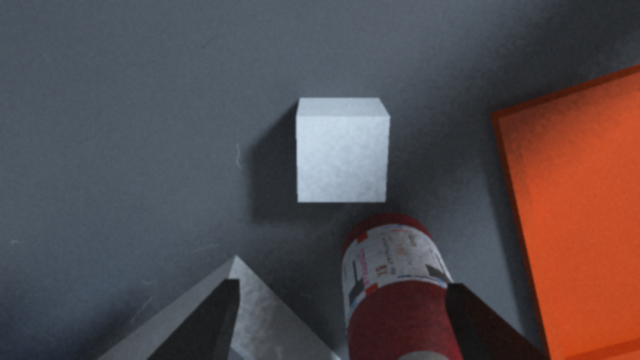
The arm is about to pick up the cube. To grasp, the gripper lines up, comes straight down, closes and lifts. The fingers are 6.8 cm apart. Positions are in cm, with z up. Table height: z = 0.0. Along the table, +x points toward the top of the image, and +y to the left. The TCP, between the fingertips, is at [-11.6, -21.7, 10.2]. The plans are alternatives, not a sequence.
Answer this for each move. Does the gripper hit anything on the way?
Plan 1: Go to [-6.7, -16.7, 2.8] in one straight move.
Yes.
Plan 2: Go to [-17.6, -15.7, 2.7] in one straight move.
Yes.
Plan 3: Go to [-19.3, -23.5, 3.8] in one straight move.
Yes.
